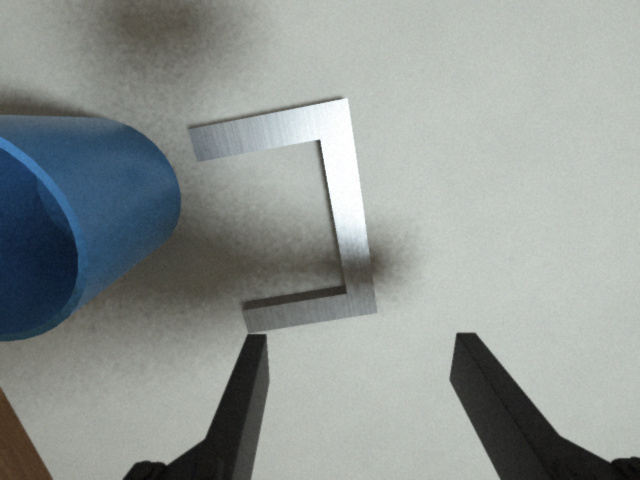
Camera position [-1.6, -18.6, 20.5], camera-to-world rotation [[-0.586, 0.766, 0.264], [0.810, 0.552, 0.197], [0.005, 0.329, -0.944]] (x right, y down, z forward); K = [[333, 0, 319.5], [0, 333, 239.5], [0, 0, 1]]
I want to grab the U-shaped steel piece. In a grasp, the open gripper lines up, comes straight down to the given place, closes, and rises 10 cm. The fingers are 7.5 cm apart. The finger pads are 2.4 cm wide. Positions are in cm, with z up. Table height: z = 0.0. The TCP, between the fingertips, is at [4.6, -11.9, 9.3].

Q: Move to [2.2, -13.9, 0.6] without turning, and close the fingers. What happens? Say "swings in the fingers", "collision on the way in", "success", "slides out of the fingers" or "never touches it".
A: success

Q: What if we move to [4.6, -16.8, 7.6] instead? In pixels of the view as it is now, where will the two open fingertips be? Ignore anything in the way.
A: [179, 277] and [354, 276]

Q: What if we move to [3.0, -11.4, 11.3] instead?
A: [299, 373] and [520, 371]

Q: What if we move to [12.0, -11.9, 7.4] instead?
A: [196, 429] and [340, 428]

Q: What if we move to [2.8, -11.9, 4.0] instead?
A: [301, 270] and [439, 269]

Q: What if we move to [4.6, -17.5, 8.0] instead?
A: [159, 272] and [341, 271]

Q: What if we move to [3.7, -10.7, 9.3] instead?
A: [305, 358] and [490, 356]

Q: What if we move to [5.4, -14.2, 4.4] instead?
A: [238, 286] and [377, 286]
